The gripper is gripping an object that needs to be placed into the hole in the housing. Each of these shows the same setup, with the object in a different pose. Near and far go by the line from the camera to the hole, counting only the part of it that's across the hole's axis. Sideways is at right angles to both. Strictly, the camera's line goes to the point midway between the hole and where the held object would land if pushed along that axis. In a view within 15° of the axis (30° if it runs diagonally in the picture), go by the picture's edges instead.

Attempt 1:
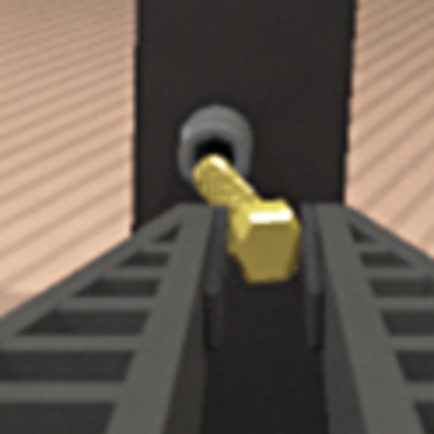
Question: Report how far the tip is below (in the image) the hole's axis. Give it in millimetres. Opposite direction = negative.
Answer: -3.8
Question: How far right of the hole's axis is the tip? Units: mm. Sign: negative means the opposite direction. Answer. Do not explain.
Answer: 0.6
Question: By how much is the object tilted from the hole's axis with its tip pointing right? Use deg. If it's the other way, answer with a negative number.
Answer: -15
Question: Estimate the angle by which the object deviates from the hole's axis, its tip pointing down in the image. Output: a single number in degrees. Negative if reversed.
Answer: -1
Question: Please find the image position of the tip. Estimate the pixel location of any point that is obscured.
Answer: (213, 176)
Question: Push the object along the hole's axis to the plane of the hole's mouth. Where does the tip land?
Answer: (218, 133)
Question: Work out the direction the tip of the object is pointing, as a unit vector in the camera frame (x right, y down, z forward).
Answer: [-0.25, -0.28, 0.93]

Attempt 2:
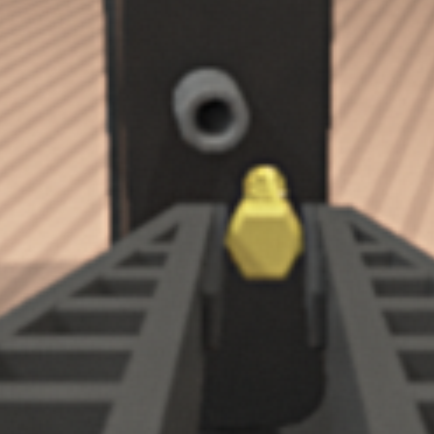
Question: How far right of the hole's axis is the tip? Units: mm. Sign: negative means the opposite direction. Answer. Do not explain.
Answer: 2.9
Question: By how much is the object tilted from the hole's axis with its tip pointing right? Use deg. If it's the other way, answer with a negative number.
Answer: 5
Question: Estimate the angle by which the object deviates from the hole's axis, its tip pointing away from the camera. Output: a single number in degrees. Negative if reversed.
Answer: 7
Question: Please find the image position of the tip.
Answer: (264, 185)
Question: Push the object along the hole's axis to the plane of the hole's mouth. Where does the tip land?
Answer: (235, 119)
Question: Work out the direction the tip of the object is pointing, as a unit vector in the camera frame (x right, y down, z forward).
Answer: [0.00, -0.22, 0.98]

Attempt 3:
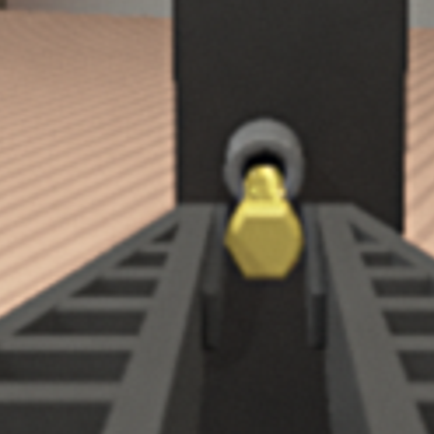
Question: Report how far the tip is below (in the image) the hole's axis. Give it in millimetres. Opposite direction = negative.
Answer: 0.0
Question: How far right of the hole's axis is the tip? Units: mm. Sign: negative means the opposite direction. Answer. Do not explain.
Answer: 0.0
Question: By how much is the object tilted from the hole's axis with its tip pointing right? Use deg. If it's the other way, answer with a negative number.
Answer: 0
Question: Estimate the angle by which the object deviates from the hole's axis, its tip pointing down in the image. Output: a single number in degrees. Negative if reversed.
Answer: 0
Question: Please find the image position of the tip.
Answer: (264, 185)
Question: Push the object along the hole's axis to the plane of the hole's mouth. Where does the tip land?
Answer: (264, 174)
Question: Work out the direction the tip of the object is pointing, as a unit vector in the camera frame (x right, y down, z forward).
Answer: [0.00, -0.22, 0.98]

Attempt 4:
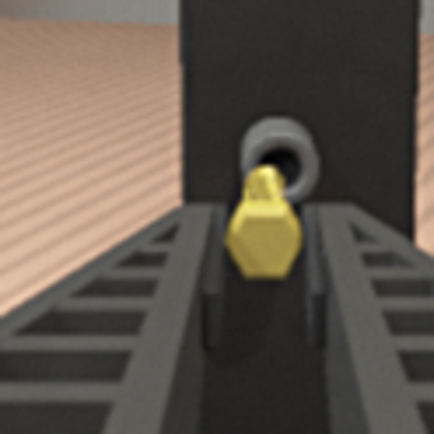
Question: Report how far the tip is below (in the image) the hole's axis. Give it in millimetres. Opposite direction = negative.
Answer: 0.1
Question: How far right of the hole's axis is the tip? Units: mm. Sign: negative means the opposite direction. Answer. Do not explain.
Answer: -2.4
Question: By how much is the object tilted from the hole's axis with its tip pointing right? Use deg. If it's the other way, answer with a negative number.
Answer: 2
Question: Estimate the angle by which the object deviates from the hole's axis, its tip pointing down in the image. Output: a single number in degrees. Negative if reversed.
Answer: 0
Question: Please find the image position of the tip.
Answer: (264, 185)
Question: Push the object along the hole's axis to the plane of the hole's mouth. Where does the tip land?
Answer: (262, 171)
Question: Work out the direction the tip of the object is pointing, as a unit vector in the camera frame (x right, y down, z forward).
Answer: [0.00, -0.22, 0.98]

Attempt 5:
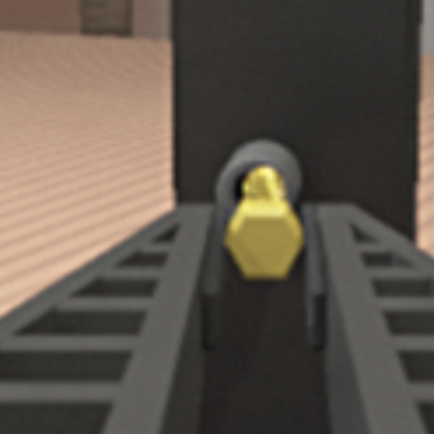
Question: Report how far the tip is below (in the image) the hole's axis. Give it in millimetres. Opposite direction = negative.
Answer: -1.9
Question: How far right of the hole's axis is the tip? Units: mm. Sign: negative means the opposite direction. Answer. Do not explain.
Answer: 1.4
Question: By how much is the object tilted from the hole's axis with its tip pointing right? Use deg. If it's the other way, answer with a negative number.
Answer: -5
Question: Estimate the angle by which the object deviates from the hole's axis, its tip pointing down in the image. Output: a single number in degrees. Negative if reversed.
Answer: -1
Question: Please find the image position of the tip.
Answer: (264, 185)
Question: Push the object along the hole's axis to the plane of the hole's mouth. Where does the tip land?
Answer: (266, 181)
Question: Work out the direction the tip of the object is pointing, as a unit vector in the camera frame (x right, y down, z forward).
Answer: [0.00, -0.22, 0.98]

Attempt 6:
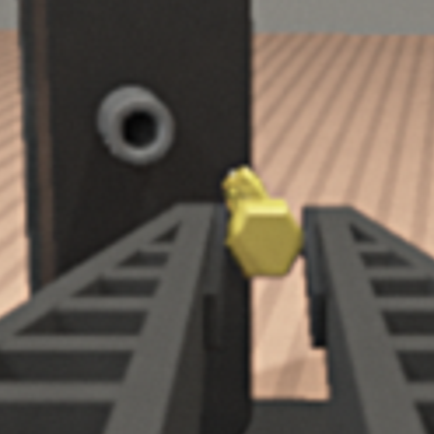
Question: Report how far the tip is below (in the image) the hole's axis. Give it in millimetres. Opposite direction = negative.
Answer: 0.9
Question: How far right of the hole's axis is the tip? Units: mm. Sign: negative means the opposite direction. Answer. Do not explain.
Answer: 8.0
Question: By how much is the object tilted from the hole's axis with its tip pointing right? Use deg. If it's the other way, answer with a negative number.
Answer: 7
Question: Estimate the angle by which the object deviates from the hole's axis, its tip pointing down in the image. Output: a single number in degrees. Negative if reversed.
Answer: 0
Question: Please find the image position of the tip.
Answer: (244, 188)
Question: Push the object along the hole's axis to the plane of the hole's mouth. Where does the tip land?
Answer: (193, 135)
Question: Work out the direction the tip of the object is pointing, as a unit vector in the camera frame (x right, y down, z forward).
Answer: [-0.10, -0.20, 0.97]
